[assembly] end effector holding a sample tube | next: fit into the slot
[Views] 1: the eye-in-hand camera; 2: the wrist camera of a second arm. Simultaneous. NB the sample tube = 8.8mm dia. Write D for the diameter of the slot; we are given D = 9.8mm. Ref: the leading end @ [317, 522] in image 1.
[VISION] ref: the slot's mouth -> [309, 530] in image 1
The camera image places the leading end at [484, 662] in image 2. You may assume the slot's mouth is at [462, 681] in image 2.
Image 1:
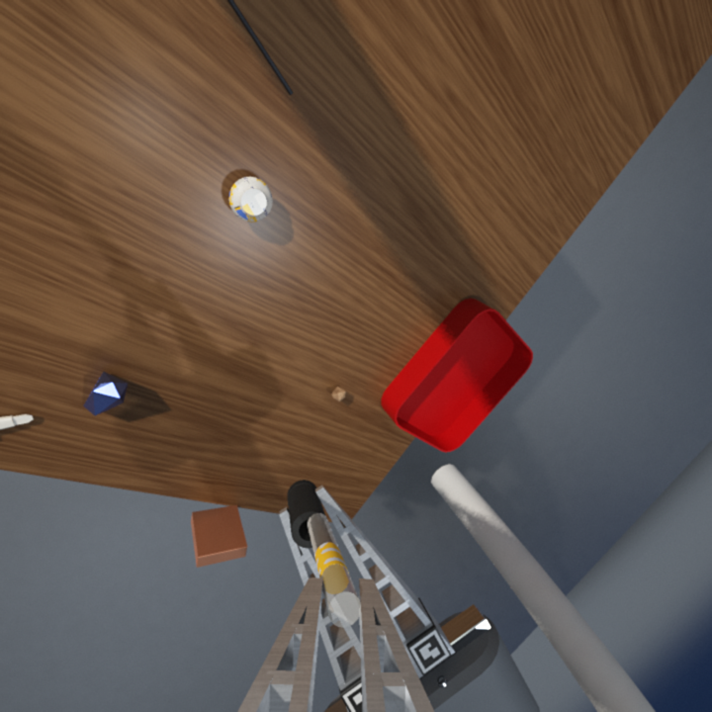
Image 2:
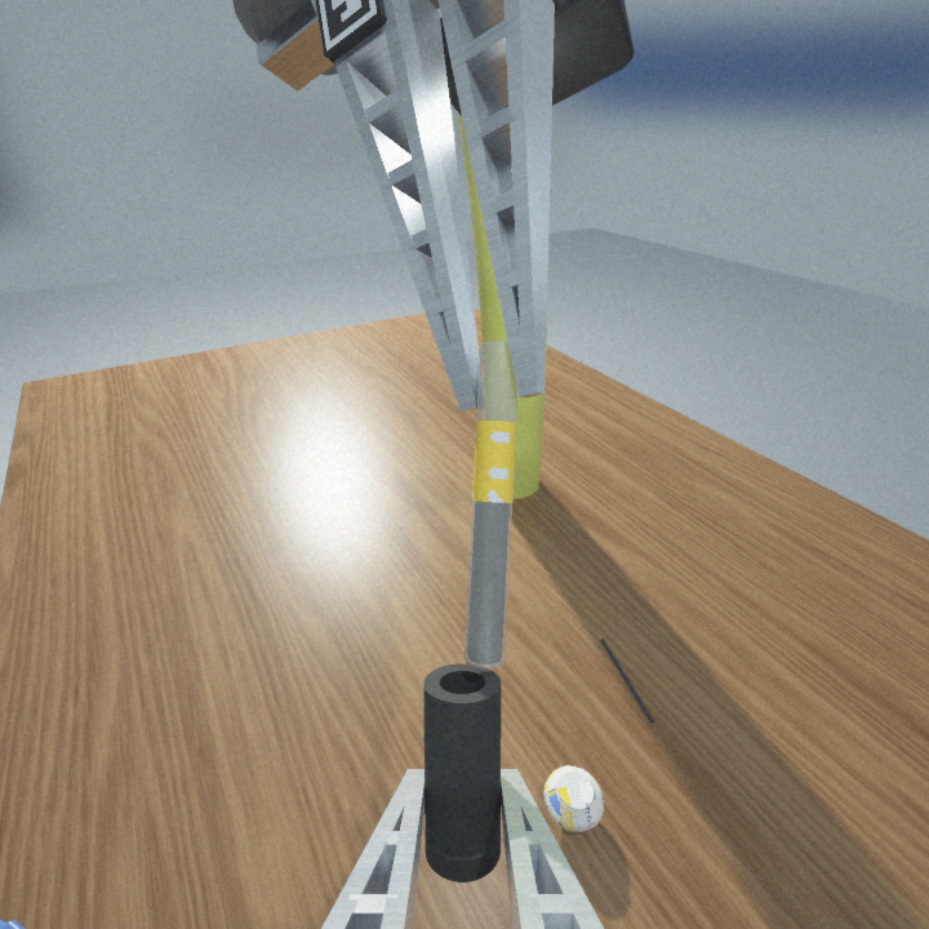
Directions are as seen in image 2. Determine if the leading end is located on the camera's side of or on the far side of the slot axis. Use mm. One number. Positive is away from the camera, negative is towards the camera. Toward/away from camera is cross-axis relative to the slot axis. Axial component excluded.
2.5
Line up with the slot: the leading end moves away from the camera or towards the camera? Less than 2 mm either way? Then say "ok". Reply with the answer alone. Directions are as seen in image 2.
Towards
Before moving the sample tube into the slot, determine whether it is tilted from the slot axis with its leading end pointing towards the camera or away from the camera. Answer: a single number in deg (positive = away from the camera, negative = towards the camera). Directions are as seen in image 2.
-8
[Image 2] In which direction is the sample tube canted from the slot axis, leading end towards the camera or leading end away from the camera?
Towards
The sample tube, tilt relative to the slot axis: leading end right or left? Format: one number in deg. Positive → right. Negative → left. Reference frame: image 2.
-3
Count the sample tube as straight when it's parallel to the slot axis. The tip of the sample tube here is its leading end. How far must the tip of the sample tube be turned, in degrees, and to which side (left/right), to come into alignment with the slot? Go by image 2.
3 degrees, right
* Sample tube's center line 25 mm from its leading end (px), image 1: [324, 545]
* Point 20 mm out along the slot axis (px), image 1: [315, 555]
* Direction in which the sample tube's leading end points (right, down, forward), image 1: [-0.19, 0.09, 0.98]
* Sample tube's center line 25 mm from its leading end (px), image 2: [490, 546]
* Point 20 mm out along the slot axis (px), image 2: [462, 589]
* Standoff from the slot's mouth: 3.0 mm
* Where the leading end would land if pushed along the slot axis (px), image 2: [484, 676]
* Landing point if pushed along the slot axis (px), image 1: [316, 519]
